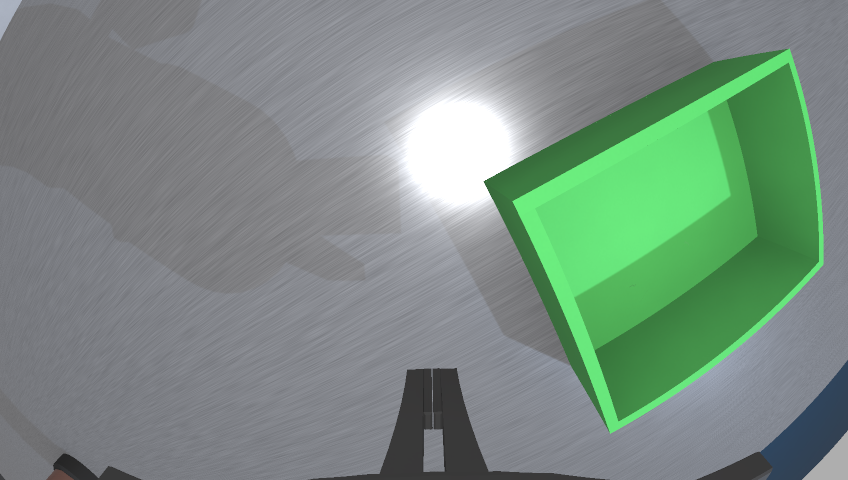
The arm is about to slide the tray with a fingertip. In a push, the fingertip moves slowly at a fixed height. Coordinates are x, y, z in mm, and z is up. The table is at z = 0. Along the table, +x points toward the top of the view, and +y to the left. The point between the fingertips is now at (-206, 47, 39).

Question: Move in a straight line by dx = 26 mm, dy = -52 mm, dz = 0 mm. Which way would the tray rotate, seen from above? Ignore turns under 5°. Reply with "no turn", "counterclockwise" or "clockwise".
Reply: no turn
